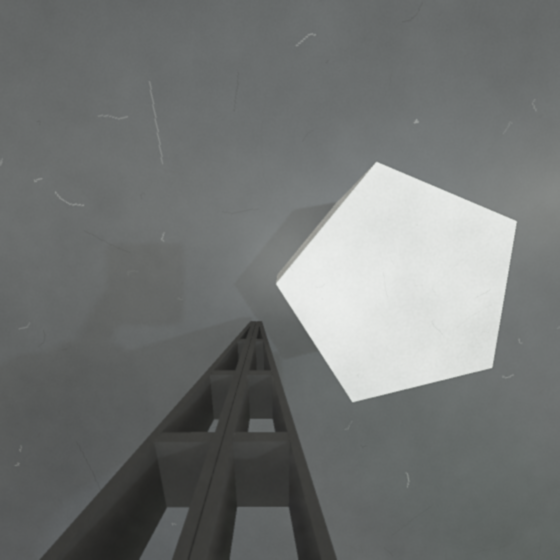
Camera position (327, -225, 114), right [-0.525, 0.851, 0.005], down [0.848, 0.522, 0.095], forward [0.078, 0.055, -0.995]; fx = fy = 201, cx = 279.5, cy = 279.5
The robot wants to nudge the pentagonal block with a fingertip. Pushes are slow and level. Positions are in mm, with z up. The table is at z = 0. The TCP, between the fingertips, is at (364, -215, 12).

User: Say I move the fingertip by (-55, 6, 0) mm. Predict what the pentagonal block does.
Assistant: It slides, and turns clockwise by about 35° (seen from above).

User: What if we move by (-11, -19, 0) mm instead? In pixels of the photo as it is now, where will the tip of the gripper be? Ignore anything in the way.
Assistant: (235, 295)

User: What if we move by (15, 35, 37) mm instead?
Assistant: (307, 456)

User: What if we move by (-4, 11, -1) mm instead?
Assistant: (279, 336)
